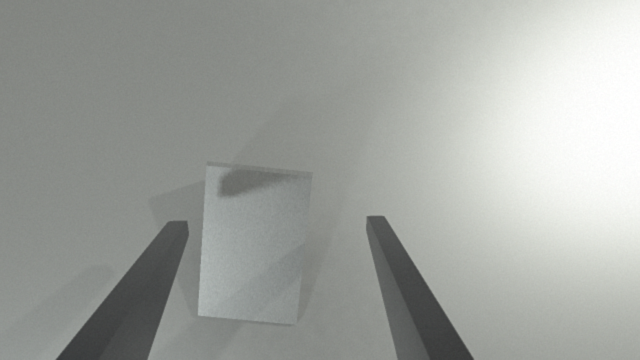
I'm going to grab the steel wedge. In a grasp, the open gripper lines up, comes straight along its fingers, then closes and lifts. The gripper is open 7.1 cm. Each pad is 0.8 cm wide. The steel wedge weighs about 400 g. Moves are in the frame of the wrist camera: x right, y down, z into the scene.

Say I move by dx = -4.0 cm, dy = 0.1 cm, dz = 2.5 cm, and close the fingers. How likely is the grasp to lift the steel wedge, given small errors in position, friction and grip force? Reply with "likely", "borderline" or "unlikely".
unlikely

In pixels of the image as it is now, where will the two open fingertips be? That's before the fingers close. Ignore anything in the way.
(117, 222) and (273, 219)
